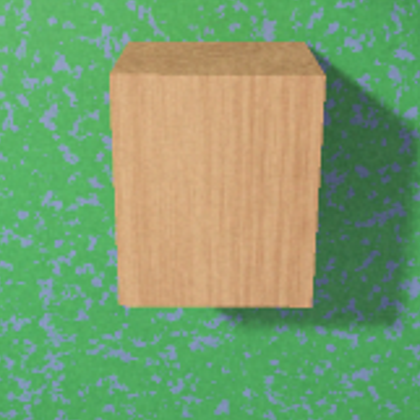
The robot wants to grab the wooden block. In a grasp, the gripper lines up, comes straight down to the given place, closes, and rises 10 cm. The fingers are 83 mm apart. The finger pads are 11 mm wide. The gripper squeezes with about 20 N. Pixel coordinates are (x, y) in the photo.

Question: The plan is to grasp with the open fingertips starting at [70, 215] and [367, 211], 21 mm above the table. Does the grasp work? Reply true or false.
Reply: true
